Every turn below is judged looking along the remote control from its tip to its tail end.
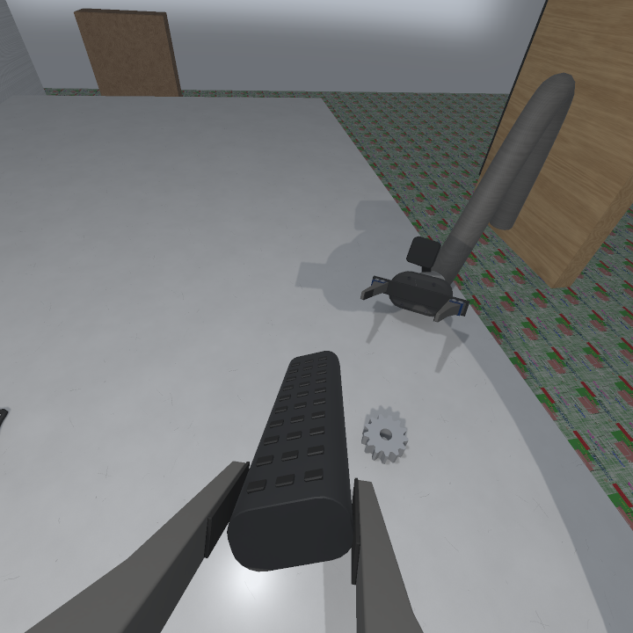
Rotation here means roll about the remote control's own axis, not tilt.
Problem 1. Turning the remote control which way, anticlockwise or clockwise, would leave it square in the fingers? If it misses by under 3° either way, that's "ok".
anticlockwise
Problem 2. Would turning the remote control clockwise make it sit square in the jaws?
no
